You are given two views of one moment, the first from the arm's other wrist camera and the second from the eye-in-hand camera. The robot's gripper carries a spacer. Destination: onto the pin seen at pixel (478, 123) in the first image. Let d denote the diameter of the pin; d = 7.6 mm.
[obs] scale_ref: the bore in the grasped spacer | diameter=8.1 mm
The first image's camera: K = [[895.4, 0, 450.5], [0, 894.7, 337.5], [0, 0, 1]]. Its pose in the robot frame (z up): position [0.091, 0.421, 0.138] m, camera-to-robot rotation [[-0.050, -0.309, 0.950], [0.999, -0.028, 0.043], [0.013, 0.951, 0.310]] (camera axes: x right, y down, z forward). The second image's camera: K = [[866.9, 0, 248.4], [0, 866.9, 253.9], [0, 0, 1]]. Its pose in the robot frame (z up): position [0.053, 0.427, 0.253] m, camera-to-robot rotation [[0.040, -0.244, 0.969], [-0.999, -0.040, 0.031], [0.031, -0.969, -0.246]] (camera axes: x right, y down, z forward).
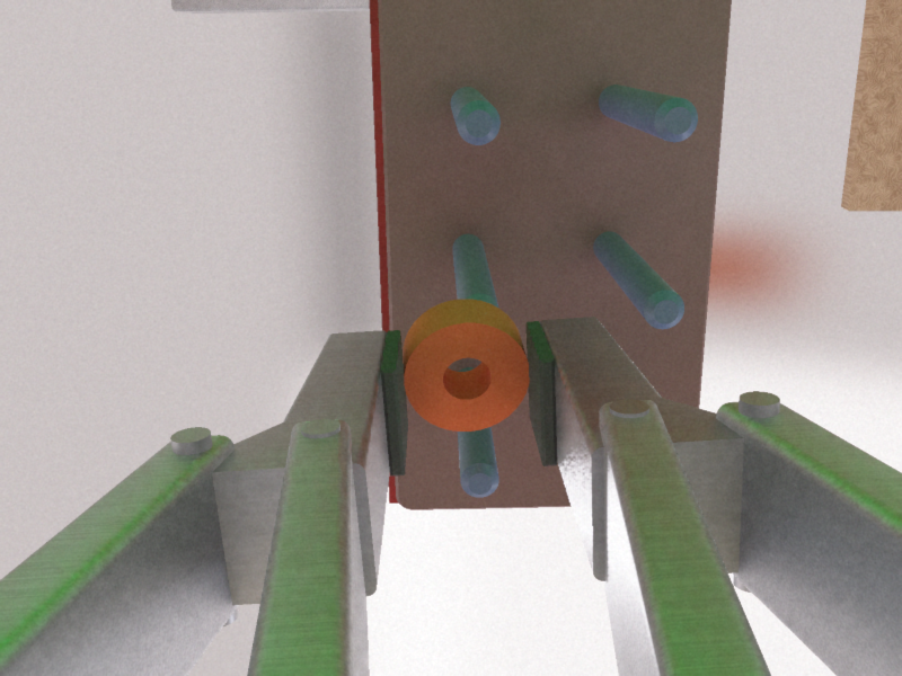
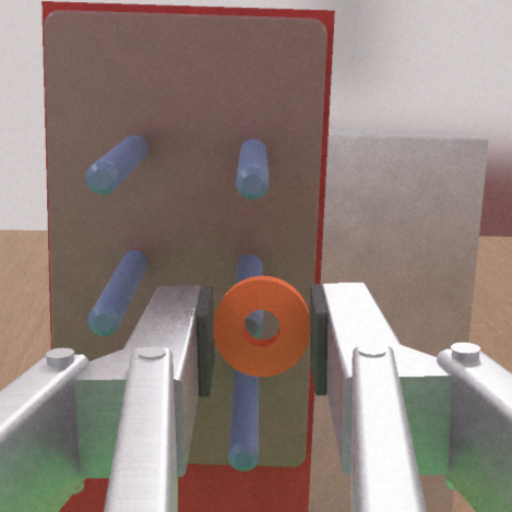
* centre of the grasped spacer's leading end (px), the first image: (462, 352)
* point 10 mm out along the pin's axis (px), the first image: (482, 128)
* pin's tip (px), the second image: (243, 460)
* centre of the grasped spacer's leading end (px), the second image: (263, 322)
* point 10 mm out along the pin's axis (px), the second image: (242, 480)
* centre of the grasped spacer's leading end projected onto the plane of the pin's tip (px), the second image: (262, 311)
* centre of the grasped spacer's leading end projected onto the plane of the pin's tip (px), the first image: (461, 338)
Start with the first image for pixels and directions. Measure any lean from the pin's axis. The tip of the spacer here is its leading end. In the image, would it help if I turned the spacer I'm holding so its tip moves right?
Yes
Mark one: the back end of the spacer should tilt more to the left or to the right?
left
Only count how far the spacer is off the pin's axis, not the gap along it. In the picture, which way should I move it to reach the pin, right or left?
right
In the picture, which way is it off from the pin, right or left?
left
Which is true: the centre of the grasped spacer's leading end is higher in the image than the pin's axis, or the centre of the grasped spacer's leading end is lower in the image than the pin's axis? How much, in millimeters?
lower, 38.7 mm
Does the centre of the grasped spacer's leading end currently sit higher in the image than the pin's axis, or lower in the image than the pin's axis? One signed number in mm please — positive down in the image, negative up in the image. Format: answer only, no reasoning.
38.7
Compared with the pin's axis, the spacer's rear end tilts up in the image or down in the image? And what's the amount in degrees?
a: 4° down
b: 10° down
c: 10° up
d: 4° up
b
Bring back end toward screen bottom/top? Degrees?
Toward screen top, 10°
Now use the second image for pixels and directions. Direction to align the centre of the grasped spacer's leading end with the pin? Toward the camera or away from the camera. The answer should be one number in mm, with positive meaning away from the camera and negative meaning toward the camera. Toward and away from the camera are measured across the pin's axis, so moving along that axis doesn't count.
38.6
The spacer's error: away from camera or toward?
Toward the camera.
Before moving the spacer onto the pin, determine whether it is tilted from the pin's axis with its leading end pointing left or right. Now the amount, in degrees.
right, 3°
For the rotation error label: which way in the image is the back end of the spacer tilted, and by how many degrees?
Left, 3°
